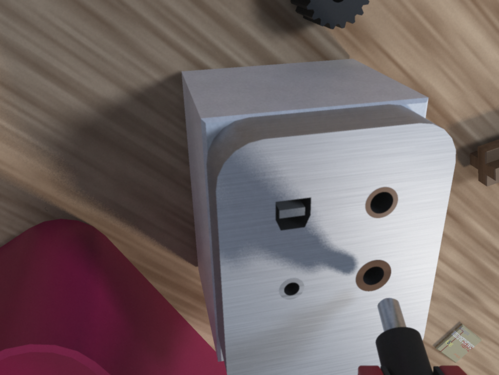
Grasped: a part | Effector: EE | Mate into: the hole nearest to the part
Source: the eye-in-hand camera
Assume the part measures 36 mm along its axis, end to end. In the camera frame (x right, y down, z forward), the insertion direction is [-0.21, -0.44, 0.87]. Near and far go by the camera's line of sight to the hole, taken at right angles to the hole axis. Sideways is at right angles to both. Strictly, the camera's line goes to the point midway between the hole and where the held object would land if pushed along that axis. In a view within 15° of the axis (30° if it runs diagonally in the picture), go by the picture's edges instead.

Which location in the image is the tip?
[387, 302]
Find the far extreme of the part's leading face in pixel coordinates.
[390, 306]
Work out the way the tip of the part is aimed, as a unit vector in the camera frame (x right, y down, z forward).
[-0.01, -0.64, 0.77]
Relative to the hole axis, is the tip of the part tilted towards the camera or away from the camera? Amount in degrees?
towards, 5°
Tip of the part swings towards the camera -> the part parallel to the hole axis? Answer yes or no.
no
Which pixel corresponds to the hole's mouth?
[373, 275]
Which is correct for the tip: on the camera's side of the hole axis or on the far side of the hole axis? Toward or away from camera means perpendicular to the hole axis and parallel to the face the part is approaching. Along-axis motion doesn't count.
far side
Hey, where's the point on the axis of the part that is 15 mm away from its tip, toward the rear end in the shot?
[402, 355]
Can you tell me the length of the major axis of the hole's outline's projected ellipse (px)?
23 px
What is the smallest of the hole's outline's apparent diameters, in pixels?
17 px
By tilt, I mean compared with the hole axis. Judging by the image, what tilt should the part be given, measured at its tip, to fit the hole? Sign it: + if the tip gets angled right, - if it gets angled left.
-17°
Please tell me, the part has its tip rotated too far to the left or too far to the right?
Too far to the right.
